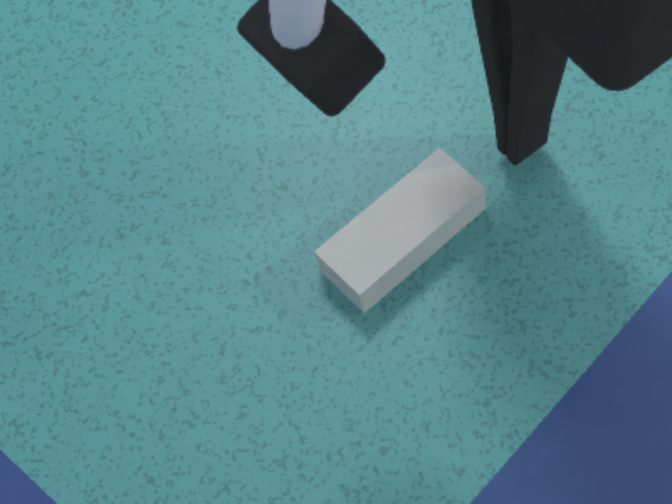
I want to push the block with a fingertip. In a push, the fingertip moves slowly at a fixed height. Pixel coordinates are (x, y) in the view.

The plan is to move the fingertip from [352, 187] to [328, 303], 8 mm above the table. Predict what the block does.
It slides, and turns counterclockwise by about 25° (seen from above).
